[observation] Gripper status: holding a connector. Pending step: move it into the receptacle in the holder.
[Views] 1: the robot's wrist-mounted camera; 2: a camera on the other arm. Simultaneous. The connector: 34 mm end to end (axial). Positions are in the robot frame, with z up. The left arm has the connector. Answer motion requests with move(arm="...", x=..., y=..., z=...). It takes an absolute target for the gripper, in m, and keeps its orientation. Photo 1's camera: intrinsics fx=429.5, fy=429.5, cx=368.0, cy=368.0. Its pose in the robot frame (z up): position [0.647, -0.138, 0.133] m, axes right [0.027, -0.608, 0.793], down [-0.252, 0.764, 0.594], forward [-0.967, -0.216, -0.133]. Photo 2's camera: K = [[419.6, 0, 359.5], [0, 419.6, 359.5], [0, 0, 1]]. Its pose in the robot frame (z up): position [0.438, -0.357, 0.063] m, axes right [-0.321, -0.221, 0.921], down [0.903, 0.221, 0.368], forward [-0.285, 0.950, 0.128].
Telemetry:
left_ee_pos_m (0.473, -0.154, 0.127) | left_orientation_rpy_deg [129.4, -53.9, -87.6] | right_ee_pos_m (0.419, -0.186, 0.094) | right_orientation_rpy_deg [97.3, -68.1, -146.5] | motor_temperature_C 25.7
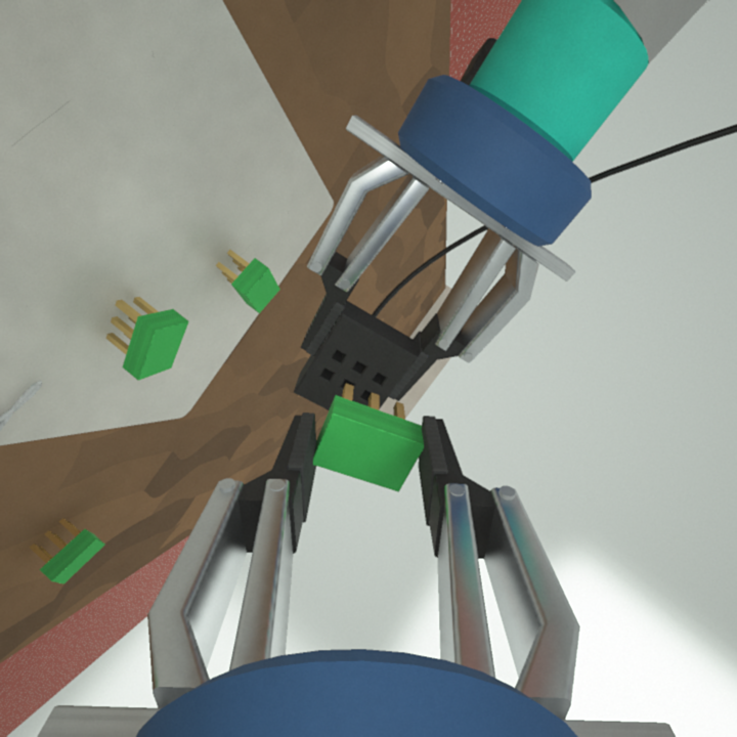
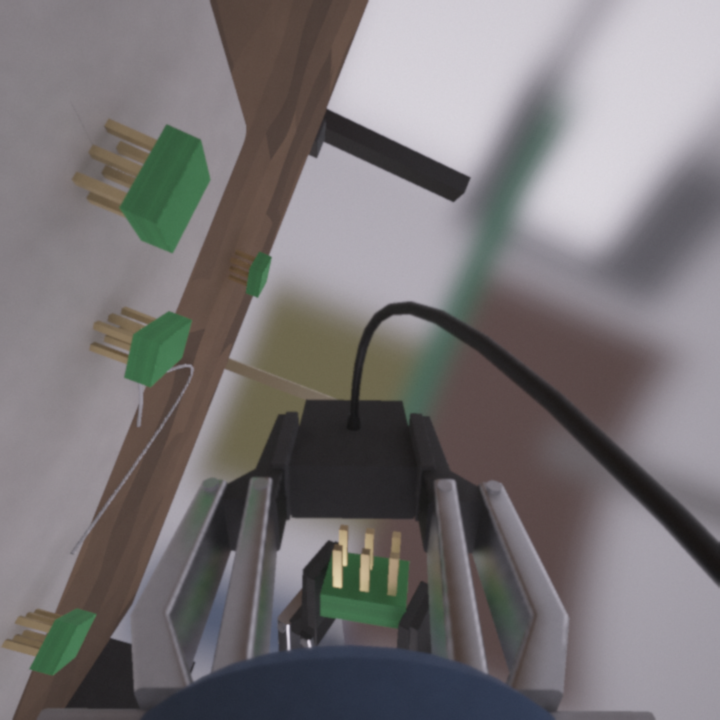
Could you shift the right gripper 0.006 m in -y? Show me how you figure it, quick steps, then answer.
Now at (0.419, -0.186, 0.094)
Move by (0.000, -0.006, 0.000)
x: 0.419 + 0.000 = 0.419
y: -0.186 - 0.006 = -0.192
z: 0.094 + 0.000 = 0.094
So: move(arm="right", x=0.419, y=-0.192, z=0.094)
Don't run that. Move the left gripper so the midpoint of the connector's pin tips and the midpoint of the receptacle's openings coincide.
move(arm="left", x=0.450, y=-0.165, z=0.109)
